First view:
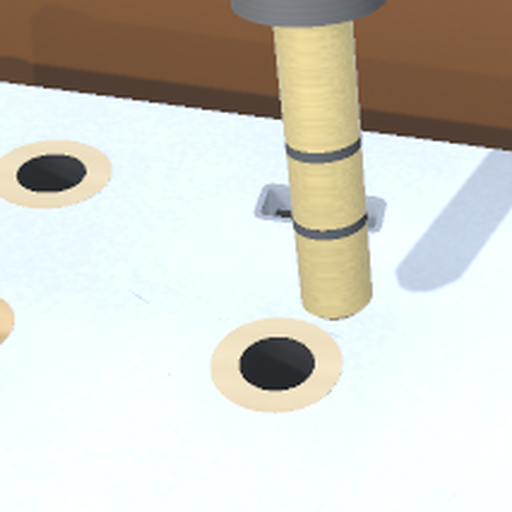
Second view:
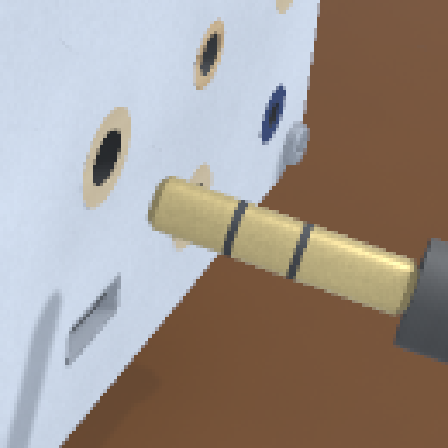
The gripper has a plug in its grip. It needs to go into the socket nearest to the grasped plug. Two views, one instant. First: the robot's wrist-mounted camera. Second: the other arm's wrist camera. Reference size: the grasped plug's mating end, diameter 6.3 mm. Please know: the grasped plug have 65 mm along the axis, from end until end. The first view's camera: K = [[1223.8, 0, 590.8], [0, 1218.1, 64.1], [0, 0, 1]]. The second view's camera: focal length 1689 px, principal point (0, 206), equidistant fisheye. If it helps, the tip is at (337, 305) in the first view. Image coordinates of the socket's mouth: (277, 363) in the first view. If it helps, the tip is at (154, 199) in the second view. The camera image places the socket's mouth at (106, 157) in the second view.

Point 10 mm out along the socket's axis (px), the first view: (281, 284)
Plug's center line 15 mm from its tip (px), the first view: (325, 161)
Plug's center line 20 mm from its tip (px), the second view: (326, 260)
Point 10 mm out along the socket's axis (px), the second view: (186, 183)
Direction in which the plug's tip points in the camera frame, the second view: [-0.92, -0.33, 0.20]
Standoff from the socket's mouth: 8.5 mm
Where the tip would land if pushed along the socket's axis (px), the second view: (86, 176)
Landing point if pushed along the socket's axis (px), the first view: (331, 371)

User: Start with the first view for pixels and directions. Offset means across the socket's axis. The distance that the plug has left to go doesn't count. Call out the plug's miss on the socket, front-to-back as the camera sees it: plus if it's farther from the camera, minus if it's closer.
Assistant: -0.9 mm

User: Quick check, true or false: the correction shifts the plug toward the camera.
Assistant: False

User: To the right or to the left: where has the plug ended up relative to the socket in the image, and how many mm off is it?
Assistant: To the right, 5.1 mm

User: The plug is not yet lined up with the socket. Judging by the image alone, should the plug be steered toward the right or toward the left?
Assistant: Toward the left

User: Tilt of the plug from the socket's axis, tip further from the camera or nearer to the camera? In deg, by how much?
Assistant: 9° nearer

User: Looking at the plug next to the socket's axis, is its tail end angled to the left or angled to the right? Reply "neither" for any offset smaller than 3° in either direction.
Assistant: Left

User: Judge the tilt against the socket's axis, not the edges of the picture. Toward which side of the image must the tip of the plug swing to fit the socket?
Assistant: Left

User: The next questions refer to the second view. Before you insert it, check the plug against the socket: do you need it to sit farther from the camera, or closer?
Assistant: Farther

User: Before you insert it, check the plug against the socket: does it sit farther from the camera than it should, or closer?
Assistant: Closer

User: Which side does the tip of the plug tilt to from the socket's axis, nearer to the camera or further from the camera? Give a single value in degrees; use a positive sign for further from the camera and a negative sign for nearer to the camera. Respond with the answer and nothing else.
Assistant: -12

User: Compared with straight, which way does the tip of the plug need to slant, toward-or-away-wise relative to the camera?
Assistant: Away from the camera
